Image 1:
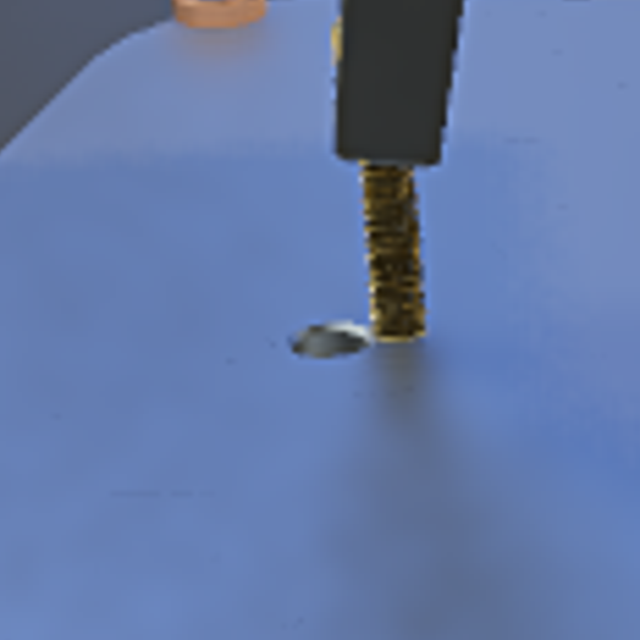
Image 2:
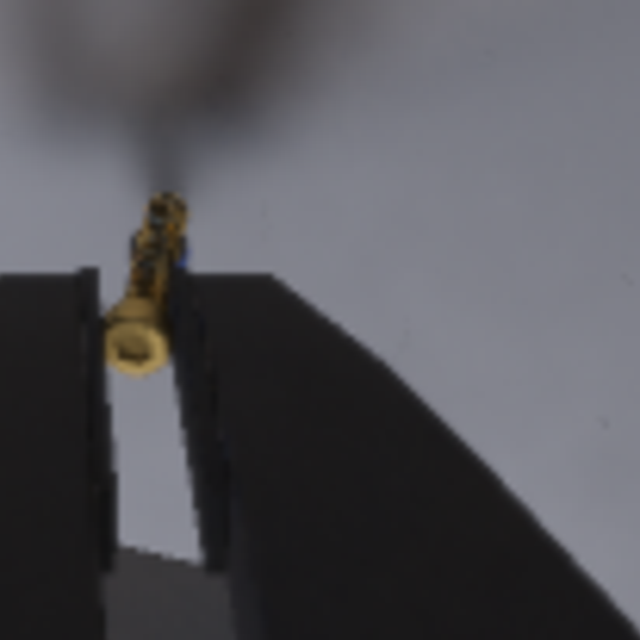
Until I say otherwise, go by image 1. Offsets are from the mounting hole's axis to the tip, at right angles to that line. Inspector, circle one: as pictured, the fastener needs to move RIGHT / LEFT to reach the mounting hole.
Left
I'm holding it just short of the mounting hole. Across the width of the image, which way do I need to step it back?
To the left.
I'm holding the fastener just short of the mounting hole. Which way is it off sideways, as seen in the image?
Right.
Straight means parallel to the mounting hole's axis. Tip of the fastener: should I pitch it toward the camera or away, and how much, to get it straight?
Away, 7°
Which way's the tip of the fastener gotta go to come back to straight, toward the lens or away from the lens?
Away
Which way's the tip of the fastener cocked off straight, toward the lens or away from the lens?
Toward
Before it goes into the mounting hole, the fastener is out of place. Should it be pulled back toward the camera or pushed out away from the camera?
Pushed out
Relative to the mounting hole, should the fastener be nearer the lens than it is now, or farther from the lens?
Farther
